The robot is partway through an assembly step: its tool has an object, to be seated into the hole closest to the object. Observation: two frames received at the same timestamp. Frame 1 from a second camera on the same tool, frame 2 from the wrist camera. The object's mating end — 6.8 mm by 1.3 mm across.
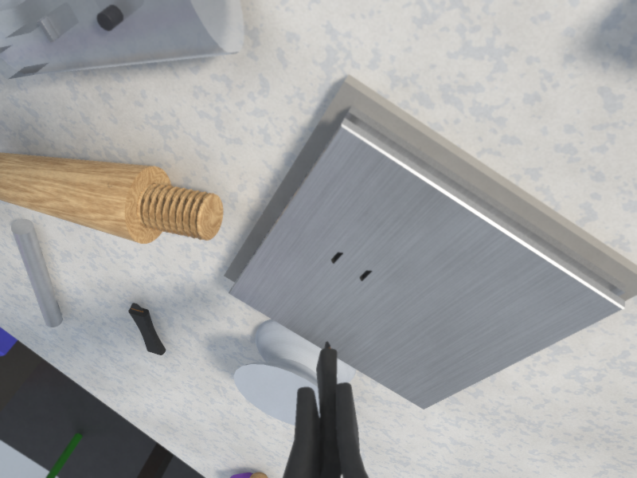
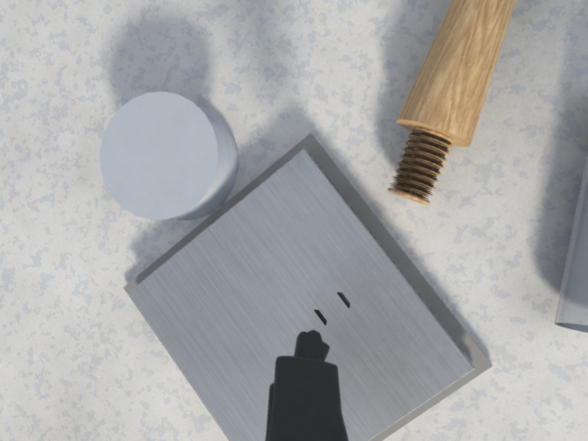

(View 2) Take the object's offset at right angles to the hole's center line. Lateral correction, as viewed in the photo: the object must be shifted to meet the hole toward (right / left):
Left

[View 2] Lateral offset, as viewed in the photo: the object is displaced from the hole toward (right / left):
Right

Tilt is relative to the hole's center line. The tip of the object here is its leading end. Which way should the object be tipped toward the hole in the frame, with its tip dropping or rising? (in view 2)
dropping

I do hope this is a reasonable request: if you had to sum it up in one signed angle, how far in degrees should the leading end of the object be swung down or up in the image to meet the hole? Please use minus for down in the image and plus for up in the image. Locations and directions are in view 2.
-23°

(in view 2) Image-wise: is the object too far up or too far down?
Too far up

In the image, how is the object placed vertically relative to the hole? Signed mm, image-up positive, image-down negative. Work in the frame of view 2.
+0.8 mm

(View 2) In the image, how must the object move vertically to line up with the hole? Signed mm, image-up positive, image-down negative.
-0.8 mm

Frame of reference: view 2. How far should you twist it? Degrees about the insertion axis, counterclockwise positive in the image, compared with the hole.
-19

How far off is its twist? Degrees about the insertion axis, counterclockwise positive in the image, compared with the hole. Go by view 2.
+19

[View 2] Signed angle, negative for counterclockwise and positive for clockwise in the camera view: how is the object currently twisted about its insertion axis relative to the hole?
-19°
